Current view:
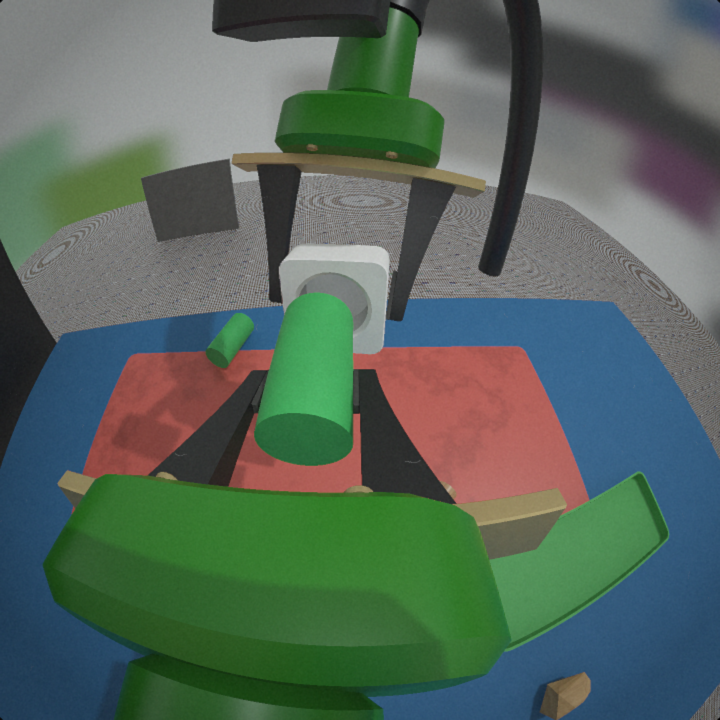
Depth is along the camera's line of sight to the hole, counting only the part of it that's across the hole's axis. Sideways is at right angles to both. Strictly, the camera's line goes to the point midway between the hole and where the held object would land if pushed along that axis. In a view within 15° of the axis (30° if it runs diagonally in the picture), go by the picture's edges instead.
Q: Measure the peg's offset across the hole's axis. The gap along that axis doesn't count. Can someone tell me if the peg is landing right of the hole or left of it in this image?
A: It's landing left of it.
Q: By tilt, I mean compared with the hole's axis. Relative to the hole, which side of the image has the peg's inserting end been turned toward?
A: Left
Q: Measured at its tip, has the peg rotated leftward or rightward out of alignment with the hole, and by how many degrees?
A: Leftward, 8°
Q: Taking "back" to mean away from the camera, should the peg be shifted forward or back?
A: forward
